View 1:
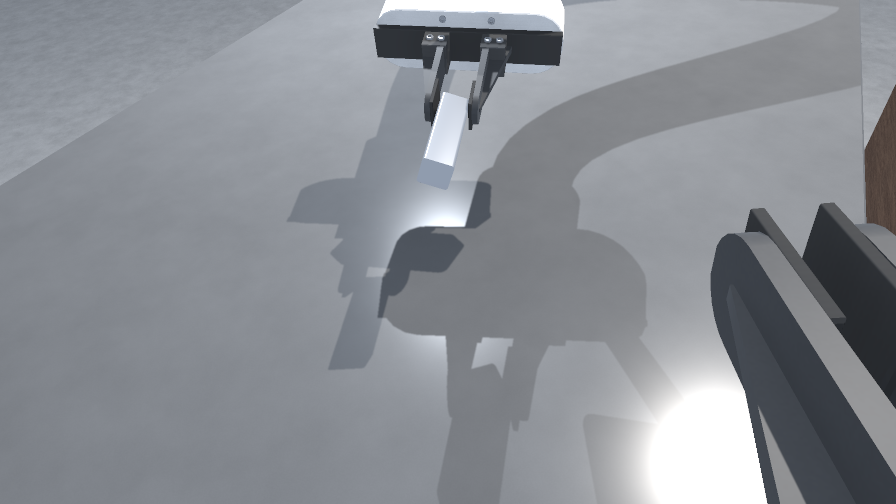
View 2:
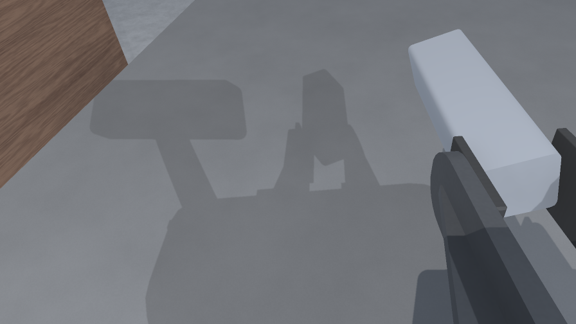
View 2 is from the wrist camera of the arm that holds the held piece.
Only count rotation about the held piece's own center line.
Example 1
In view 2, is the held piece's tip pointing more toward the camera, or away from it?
away
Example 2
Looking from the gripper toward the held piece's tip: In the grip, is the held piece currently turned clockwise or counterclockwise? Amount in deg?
counterclockwise, 16.1°
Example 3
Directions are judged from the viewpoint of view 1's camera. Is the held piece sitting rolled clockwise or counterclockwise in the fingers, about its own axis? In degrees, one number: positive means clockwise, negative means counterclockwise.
16.1
